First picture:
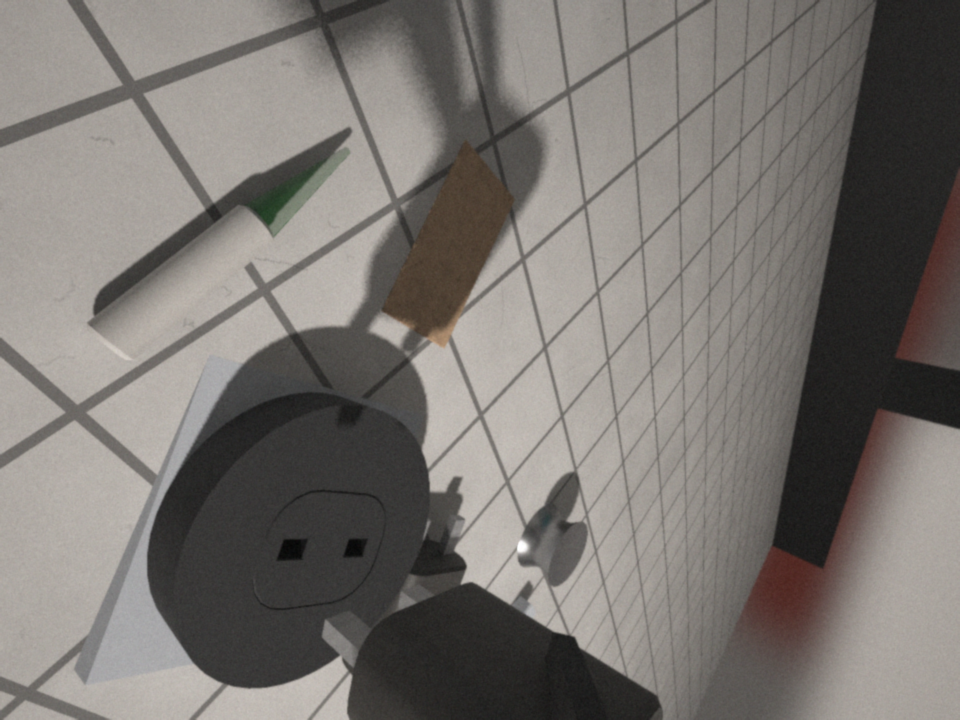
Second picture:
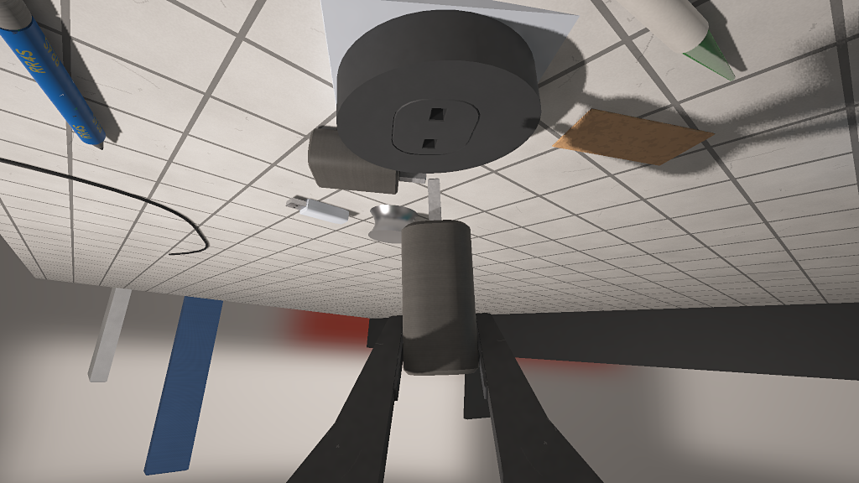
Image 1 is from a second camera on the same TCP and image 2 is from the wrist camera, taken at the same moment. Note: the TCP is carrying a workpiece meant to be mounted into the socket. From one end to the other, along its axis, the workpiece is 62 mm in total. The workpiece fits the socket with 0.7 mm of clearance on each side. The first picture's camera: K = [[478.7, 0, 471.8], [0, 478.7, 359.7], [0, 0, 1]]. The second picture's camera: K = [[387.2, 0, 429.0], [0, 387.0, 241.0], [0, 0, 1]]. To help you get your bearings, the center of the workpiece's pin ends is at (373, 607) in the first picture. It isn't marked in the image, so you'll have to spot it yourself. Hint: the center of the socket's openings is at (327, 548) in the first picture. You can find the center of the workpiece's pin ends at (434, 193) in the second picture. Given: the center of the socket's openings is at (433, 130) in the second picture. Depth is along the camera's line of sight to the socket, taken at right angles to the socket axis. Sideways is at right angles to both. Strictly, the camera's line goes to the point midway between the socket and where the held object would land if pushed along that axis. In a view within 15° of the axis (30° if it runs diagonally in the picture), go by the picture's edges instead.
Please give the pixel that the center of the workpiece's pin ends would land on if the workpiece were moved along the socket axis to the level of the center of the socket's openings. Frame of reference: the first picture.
(308, 556)

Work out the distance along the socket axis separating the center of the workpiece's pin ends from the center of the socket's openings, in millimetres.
29

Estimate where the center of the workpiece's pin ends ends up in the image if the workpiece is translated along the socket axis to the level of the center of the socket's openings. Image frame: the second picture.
(430, 122)

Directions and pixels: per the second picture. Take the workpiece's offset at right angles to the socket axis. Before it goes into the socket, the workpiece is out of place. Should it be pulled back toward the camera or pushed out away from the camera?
Pushed out

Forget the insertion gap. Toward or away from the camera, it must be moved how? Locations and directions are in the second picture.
Away from the camera

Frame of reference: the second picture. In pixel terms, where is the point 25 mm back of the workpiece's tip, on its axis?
(437, 259)

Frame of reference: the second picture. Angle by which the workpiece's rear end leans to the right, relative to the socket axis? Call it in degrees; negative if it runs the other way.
-1

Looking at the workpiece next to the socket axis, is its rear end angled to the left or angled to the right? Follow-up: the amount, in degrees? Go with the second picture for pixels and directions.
1° left

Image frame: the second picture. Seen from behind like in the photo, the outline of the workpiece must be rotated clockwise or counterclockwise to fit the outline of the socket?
clockwise

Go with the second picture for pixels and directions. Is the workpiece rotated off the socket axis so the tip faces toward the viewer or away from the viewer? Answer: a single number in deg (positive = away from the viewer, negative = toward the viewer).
0

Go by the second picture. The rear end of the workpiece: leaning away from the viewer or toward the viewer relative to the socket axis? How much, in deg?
0°

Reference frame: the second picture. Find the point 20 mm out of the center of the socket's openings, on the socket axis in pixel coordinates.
(436, 176)

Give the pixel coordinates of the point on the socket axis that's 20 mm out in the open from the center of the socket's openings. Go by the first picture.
(369, 579)

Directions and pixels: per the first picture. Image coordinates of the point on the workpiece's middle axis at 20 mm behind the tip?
(432, 654)
